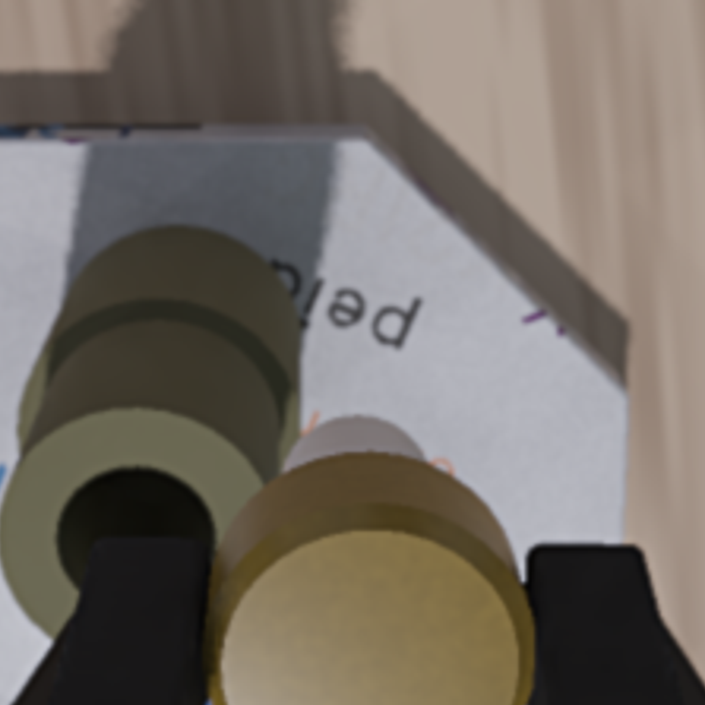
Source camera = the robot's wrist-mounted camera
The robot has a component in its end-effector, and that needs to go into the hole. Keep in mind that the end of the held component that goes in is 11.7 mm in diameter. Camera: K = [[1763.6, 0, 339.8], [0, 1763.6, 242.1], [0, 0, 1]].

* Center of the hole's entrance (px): x=136, y=540
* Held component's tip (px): x=356, y=485
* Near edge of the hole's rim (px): x=142, y=465
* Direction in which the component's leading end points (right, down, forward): [-0.02, -0.25, 0.97]
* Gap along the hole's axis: 27 mm
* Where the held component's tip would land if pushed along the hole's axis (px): x=345, y=348
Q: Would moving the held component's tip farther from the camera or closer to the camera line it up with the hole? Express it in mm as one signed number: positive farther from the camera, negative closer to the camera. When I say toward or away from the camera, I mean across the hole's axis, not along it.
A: +17
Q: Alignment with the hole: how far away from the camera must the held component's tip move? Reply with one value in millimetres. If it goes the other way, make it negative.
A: +17
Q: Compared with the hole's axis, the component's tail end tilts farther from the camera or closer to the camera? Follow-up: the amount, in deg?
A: 0°
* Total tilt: 0°
